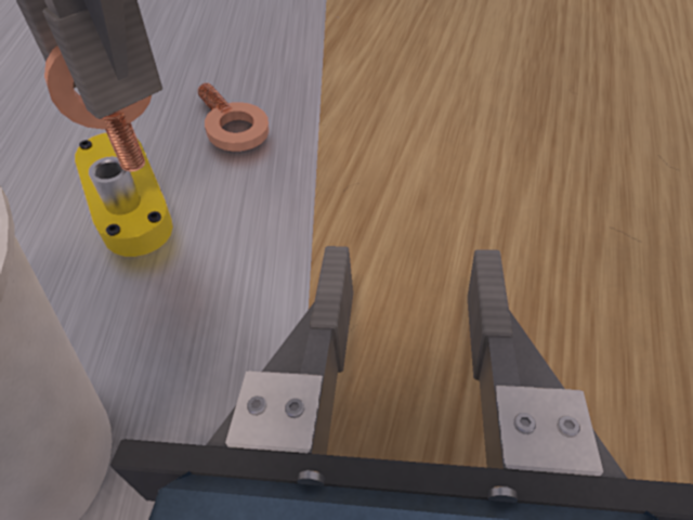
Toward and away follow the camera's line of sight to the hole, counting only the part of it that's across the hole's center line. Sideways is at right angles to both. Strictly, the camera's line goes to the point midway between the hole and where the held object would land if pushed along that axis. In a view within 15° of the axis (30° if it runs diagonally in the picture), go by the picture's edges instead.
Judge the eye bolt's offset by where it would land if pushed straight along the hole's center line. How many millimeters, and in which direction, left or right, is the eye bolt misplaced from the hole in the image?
7.9 mm, right
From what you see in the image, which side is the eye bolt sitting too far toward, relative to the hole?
The right
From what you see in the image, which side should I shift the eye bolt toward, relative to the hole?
The left
